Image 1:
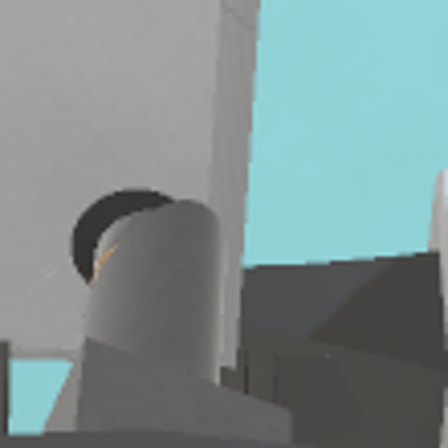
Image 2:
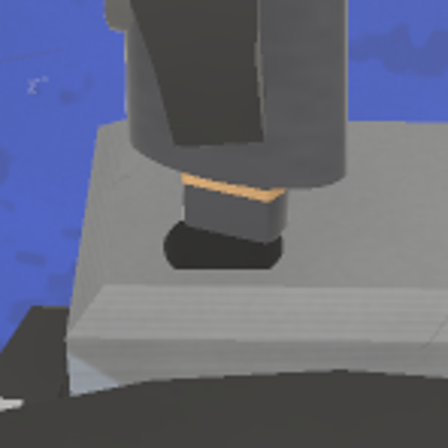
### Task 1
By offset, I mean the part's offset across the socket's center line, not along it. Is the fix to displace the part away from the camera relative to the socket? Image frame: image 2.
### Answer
Yes
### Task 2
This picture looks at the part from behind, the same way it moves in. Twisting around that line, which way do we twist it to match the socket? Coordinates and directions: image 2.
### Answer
Counterclockwise.
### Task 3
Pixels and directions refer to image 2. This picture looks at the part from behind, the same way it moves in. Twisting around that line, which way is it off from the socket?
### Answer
Clockwise.
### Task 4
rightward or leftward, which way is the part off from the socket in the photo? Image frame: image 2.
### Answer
rightward
